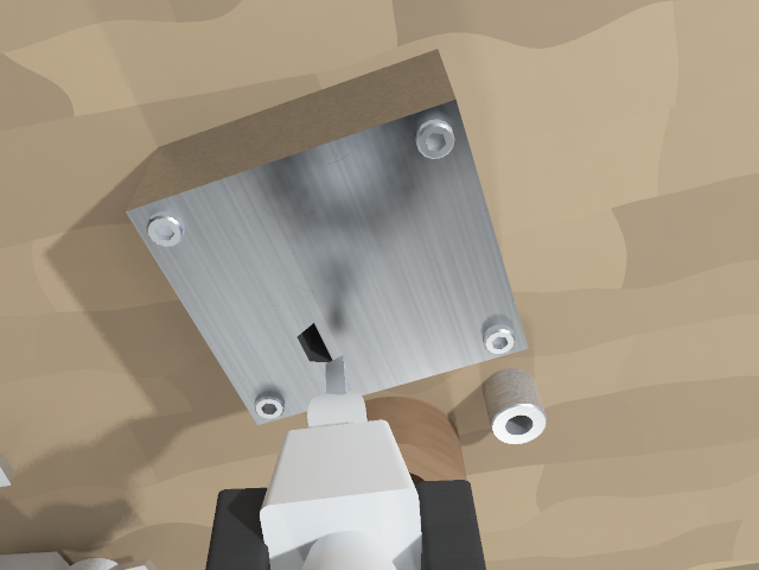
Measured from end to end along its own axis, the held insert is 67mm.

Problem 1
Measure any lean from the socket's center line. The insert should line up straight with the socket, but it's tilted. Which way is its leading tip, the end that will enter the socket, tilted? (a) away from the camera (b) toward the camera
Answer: a
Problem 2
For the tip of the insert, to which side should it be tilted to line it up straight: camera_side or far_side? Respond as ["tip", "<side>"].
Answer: ["tip", "camera_side"]
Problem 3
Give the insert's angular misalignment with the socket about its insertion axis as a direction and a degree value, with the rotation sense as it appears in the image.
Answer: clockwise 15 deg
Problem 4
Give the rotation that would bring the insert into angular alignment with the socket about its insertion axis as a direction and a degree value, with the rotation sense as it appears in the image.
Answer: anticlockwise 15 deg
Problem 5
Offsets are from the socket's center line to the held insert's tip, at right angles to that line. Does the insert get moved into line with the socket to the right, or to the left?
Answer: left
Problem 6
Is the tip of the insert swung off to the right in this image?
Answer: No.
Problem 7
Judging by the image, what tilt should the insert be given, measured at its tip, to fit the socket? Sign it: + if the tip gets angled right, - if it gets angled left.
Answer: 2°
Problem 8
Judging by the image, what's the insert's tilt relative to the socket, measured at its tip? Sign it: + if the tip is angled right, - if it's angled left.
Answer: -2°
